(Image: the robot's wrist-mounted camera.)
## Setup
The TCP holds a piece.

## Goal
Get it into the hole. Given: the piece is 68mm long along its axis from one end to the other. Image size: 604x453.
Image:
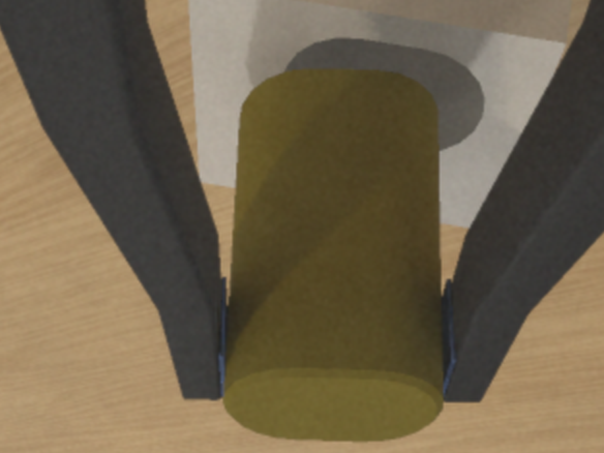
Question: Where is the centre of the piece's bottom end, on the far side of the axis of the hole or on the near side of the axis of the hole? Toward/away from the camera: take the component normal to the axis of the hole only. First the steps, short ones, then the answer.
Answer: Tip at (338, 118), hole at (381, 99)
Gap along the axis ≈ 4.6 mm
Pushed straight in, it lands at (341, 100)
Its miss has a component of 8.0 px to the far side
Scale that way ≈ 3.47 px/mm
Offset = 8.0 / 3.47 = 2.3 mm
=> Far side
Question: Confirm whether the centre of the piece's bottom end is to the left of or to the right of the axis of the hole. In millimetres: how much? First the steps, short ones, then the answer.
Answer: Tip at (338, 118), hole at (381, 99)
Gap along the axis ≈ 4.6 mm
Pushed straight in, it lands at (341, 100)
Its miss has a component of 39.1 px left
Scale that way ≈ 4.78 px/mm
Offset = 39.1 / 4.78 = 8.2 mm
=> Left, 8.2 mm
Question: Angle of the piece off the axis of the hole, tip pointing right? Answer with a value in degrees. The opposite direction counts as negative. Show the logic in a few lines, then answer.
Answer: Tip at (338, 118)
50 mm back along its center line: (333, 329)
If it were straight, that would be at (295, 329)
The difference has a component of 37.3 px right
At about 5.13 px/mm, that's 37.3 / 5.13 = 7.3 mm
Its back end leans asin(7.3 / 50) = 8° that way, so its tip points left
=> -8
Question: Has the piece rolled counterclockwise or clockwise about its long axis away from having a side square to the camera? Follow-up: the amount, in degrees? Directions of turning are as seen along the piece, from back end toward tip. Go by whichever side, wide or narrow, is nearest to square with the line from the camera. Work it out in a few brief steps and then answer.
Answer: Across its tip, its midline runs from (246, 116) to (430, 120)
Square to the camera, that would run from (246, 120) to (431, 116)
So it's rolled about 3° clockwise
=> Clockwise, 3°
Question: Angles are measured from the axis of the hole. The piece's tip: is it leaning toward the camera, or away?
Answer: away
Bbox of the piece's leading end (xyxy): [246, 68, 432, 162]
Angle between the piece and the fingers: 94°
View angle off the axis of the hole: 49°
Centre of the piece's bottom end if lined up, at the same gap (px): (378, 117)
